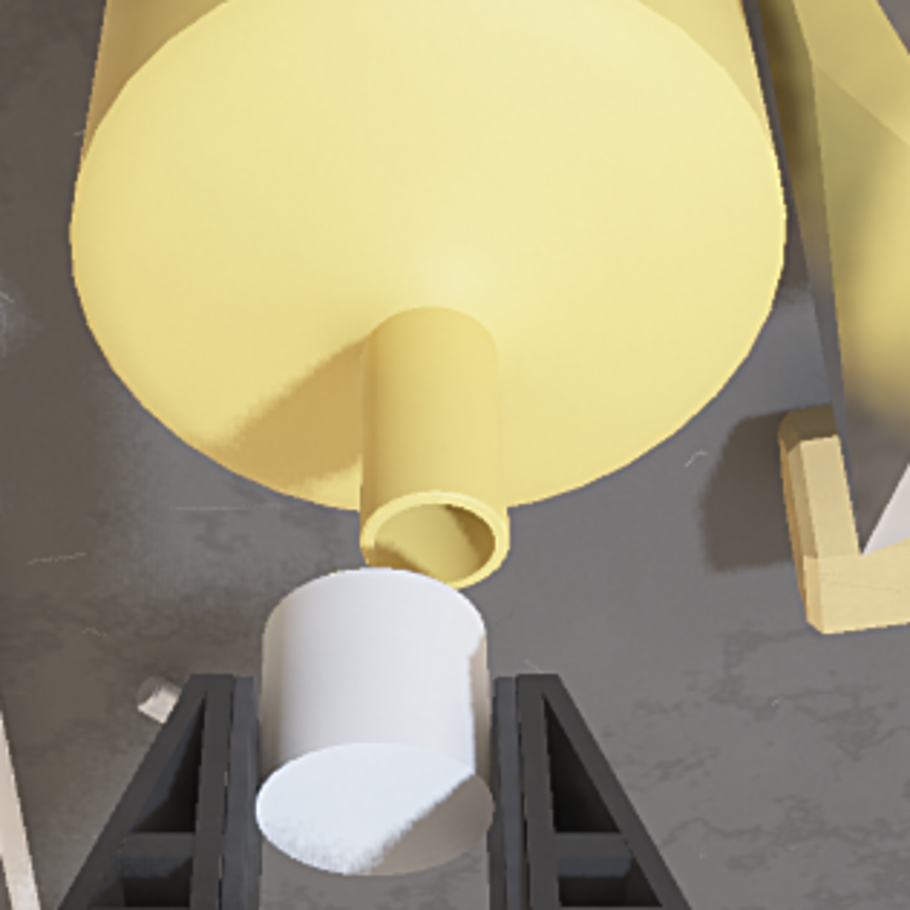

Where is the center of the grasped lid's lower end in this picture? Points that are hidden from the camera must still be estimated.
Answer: (374, 638)
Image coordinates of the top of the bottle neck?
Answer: (434, 544)
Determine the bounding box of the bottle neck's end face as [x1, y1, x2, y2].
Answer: [360, 493, 508, 593]
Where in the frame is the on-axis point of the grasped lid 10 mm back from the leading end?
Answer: (375, 755)
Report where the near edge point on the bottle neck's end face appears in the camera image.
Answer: (434, 493)
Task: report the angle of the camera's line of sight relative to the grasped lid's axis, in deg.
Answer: 51 degrees
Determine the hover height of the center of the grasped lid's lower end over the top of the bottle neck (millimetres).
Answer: 4.8 mm
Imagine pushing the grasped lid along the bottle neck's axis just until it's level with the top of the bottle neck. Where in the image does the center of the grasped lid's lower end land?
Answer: (375, 585)
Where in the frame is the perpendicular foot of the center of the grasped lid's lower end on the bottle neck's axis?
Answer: (435, 597)
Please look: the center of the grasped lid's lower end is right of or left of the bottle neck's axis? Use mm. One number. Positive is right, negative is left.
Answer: -4.2
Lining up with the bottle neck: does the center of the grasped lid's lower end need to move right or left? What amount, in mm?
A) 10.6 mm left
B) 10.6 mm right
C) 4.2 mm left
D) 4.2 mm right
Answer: D
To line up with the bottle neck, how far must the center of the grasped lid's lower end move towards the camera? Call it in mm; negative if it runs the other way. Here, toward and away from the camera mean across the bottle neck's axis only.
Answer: 4.3
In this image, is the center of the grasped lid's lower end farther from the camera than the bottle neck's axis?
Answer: yes
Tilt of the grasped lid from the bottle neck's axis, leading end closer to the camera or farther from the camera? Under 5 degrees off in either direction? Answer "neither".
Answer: neither
